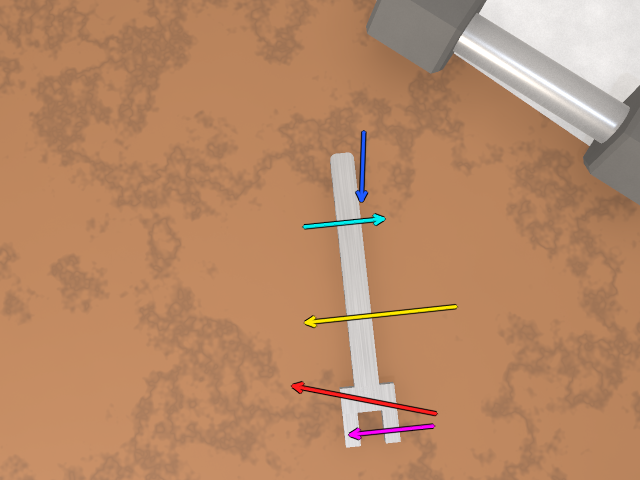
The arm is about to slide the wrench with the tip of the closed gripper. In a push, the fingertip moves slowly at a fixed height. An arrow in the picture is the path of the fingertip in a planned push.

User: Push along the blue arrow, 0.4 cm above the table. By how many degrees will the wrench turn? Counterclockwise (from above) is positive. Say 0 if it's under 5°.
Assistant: 0
